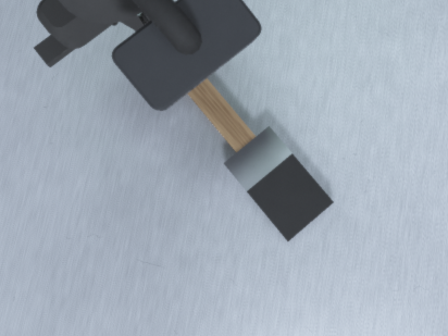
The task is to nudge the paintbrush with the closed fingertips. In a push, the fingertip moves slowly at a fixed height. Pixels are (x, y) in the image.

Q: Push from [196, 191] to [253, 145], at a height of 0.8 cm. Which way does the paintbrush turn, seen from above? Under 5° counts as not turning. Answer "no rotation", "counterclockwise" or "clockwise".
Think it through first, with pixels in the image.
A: In the image, it goes mostly right.
The center of mass is at [249, 149].
The push's line passes through the center of mass.
Pushing right, through the center of mass, slides it with almost no turn.
Answer: no rotation
